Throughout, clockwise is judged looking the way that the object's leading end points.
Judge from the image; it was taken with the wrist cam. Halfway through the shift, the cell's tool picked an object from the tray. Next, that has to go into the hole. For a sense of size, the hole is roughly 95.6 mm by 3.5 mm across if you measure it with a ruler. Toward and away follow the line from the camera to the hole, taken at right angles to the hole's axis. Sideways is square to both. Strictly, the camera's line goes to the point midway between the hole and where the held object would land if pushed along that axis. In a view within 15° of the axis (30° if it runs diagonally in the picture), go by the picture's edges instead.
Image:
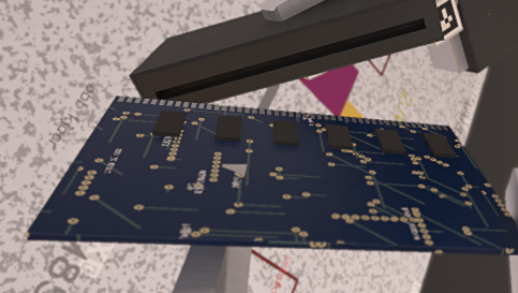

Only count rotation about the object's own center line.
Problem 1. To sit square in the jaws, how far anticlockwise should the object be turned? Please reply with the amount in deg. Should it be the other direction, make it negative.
9
